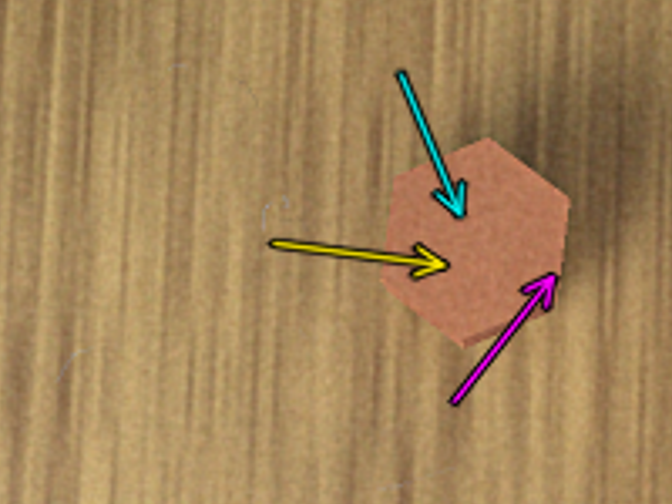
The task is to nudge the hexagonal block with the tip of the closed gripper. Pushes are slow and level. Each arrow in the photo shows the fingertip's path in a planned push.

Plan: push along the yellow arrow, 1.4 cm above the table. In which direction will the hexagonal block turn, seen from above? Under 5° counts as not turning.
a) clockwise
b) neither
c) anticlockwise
c
